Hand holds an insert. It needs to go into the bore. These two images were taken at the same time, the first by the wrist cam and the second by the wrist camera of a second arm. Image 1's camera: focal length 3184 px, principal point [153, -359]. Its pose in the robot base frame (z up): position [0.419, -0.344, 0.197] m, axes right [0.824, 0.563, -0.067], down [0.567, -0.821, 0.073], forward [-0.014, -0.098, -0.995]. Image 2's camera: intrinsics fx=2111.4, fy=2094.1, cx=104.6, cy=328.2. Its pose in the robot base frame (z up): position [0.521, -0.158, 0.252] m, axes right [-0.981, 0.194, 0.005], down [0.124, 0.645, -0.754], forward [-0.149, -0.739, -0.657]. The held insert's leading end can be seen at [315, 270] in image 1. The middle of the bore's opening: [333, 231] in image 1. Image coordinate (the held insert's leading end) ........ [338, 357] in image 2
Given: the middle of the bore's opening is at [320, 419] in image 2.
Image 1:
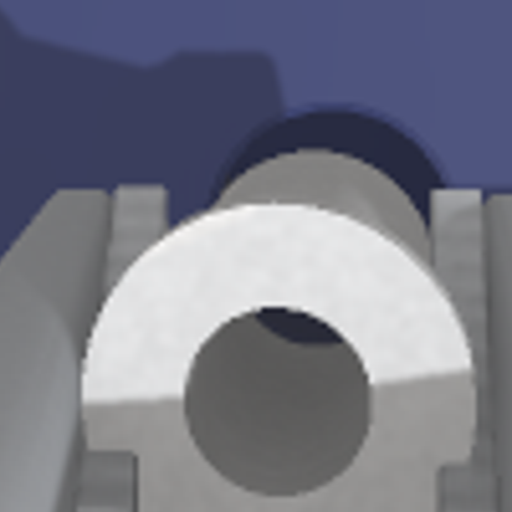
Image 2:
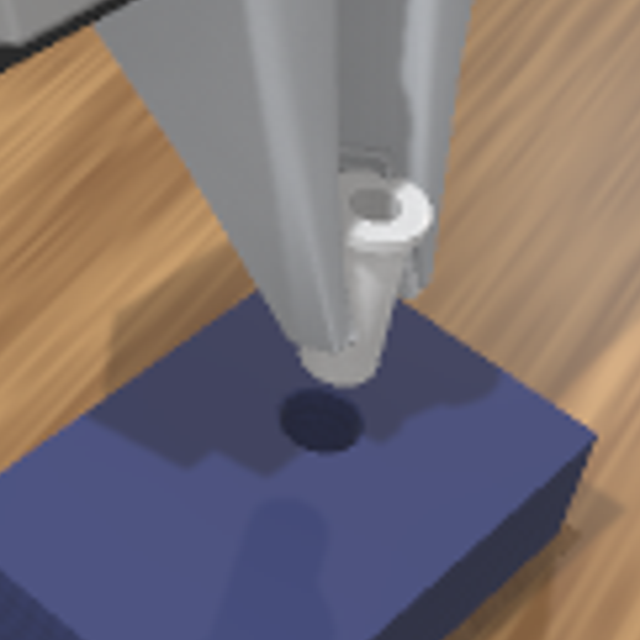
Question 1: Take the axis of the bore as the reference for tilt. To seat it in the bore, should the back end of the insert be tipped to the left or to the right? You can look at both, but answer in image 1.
right
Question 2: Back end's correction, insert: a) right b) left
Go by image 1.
a
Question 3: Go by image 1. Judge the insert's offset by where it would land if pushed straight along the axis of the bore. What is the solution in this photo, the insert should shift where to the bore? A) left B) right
B
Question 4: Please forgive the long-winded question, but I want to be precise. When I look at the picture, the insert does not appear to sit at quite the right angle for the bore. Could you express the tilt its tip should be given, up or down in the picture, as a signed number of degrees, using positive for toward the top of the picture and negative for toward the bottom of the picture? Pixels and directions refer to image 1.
-2°
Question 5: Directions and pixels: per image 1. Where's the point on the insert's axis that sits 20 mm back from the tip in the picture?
[292, 351]
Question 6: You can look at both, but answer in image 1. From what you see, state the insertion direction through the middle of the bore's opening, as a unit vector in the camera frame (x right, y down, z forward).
[0.07, 0.05, 1.00]
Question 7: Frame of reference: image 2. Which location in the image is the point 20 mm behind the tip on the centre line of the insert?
[362, 258]
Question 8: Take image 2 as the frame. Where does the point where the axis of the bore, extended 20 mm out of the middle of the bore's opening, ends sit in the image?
[343, 330]
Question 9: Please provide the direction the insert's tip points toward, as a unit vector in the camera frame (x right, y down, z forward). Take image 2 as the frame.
[-0.09, 0.72, 0.68]
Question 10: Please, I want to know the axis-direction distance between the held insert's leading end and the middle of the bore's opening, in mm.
13.5
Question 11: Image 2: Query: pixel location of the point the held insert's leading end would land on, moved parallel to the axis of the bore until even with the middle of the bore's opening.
[323, 417]
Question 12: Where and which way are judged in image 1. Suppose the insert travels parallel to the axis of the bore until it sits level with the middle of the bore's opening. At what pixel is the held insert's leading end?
[319, 233]
